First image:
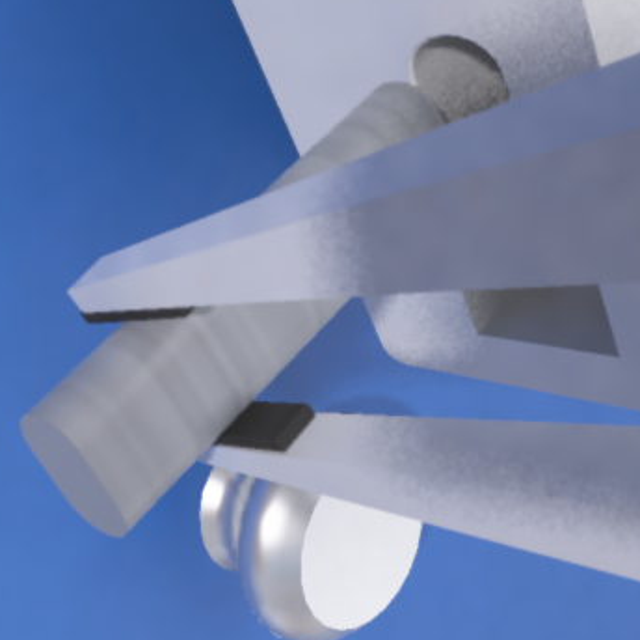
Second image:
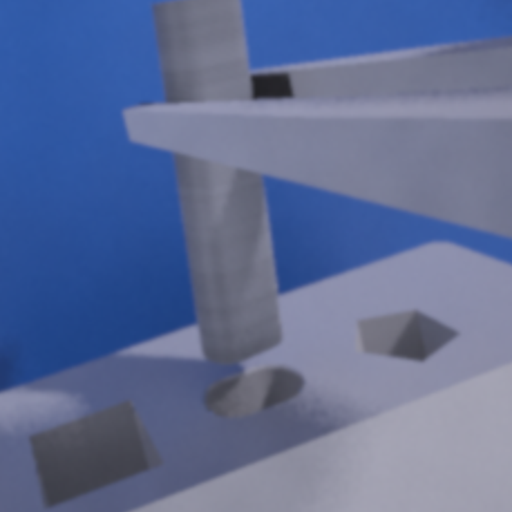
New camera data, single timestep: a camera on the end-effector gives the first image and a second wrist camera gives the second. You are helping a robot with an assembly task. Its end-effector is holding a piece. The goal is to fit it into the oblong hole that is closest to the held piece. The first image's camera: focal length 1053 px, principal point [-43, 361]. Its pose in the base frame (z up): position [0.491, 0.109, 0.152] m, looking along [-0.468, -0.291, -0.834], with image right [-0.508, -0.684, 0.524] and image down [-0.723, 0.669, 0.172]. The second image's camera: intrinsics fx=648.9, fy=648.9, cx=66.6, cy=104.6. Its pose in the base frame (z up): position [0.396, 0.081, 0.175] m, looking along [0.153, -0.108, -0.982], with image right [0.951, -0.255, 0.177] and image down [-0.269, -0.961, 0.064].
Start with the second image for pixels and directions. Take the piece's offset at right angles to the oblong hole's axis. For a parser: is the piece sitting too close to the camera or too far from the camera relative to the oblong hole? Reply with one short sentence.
It is too far from the camera.

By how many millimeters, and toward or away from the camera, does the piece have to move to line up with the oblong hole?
1.3 mm toward the camera.

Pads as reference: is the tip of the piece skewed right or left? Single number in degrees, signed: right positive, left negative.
-4

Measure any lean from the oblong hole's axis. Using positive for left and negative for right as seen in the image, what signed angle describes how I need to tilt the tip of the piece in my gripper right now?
-6°

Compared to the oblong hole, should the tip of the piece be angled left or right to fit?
Right.

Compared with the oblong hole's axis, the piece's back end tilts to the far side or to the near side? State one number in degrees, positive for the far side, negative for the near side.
-1

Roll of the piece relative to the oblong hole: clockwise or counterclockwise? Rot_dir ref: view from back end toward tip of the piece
Counterclockwise

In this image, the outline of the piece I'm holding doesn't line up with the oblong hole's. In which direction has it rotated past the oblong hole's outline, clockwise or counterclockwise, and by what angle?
Counterclockwise, 13°.
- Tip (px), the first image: [414, 138]
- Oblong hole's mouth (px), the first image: [462, 101]
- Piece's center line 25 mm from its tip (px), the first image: [281, 270]
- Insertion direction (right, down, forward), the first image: [0.68, -0.67, 0.29]
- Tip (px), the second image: [242, 343]
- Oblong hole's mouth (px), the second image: [252, 389]
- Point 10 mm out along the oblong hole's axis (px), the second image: [238, 332]
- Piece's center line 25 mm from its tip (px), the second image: [222, 197]
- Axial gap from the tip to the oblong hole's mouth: 7.4 mm
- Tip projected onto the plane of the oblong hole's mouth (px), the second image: [252, 384]
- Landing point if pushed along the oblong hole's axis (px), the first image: [451, 98]
